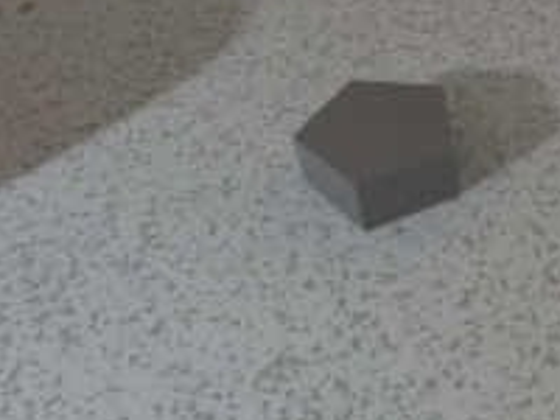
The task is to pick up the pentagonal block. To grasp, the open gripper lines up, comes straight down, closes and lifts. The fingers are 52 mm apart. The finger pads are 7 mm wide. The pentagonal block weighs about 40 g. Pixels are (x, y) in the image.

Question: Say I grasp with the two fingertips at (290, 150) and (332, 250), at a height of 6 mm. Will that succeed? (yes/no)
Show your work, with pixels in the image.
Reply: Way in: clear.
The fingers overlap it by 16 mm from their tips.
They only catch its edge, so the first finger pushes it aside.
Answer: no
